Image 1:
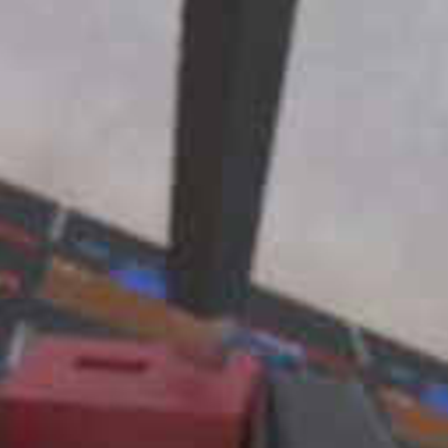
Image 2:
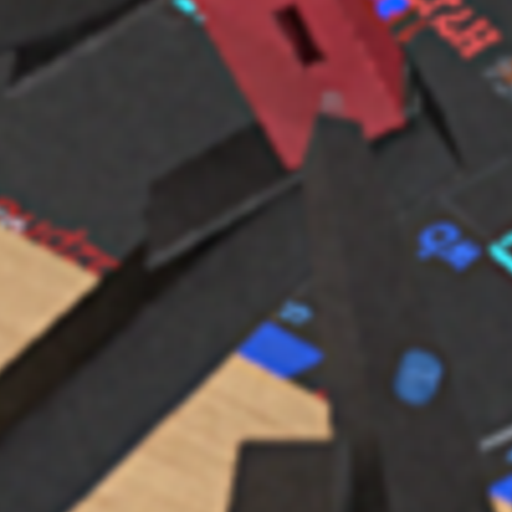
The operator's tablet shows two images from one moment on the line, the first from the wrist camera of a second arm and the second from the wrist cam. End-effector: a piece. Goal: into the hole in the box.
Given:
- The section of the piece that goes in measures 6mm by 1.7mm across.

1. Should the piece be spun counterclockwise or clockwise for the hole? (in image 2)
Counterclockwise
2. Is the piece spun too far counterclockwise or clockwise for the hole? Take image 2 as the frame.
Clockwise
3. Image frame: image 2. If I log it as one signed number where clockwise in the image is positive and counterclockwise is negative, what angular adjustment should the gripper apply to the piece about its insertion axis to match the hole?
-42°
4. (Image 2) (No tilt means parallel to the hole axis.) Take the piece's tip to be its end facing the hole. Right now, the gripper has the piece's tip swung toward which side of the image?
Left
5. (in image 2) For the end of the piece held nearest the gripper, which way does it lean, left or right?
right
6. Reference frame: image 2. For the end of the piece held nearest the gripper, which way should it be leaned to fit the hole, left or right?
left
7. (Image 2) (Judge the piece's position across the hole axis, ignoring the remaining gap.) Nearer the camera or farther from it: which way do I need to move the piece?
Nearer the camera.
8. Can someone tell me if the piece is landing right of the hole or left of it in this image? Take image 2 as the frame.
It's landing right of it.
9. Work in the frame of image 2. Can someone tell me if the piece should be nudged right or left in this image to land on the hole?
It should be nudged left.
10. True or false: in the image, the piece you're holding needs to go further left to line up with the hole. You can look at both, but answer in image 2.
True
